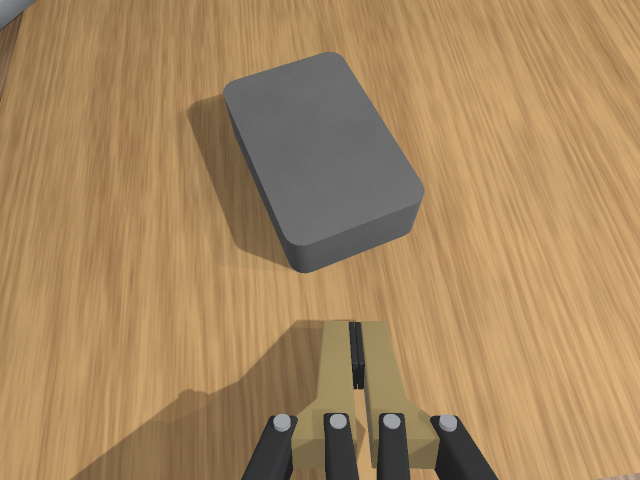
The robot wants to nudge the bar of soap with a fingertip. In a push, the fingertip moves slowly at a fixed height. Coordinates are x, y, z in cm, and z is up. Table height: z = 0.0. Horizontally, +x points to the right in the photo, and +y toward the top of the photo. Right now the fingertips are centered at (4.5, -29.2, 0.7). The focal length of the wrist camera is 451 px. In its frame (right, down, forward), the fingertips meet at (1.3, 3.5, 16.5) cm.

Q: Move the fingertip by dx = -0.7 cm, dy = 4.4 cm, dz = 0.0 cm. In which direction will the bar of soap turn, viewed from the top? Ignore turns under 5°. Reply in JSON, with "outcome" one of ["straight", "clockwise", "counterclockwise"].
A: {"outcome": "straight"}
